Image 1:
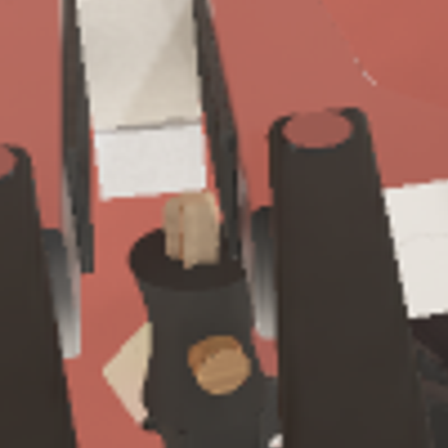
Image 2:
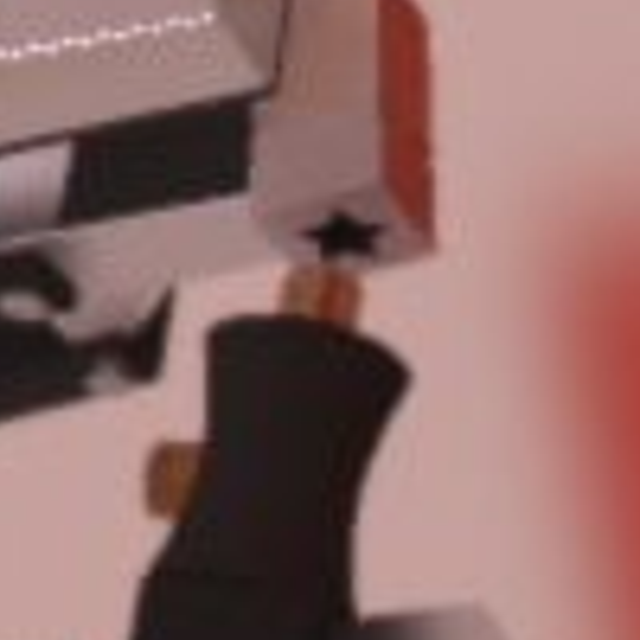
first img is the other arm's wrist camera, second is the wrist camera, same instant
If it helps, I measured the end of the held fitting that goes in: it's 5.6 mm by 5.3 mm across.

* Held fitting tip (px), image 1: (191, 197)
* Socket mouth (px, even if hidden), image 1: (151, 160)
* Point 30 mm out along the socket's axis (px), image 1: (172, 362)
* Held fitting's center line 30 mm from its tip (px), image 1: (207, 427)
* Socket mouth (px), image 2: (344, 237)
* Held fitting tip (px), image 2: (327, 275)
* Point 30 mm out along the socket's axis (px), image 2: (338, 616)
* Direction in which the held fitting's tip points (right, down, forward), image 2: [0.26, -0.88, 0.41]
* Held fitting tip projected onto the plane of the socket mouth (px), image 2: (327, 209)
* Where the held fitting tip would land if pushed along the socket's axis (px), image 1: (187, 154)
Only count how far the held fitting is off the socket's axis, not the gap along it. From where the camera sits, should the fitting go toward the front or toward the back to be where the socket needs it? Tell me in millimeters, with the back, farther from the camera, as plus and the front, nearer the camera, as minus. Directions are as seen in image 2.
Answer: +3 mm
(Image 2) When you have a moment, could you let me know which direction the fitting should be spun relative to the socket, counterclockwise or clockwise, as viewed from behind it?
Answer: Counterclockwise
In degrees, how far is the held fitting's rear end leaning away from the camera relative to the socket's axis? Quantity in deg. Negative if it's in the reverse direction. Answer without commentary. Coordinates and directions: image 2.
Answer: +6
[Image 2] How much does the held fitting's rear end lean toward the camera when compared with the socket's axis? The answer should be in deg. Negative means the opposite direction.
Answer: -6
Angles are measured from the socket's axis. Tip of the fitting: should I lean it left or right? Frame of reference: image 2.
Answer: Left.
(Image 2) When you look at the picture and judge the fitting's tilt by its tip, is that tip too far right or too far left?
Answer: The tip is too far right.
